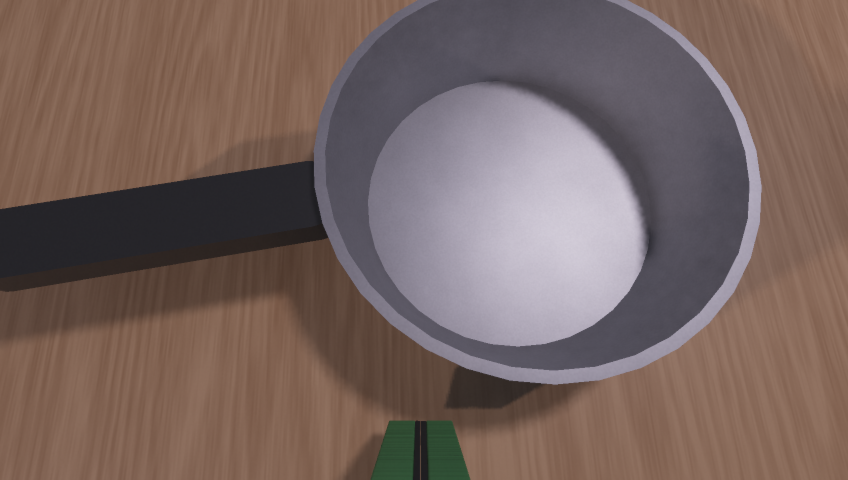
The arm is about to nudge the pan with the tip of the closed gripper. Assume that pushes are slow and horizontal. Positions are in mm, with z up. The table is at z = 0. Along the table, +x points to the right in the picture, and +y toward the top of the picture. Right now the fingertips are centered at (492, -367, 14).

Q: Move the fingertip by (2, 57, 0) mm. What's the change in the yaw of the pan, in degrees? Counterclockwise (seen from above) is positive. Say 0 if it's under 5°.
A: -8

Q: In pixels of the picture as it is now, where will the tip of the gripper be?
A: (427, 265)

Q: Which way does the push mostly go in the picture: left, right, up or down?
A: up

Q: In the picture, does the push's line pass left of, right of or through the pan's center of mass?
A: Left of it

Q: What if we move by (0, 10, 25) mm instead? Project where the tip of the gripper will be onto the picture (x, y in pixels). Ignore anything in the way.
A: (420, 413)

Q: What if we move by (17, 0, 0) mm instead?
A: (474, 438)
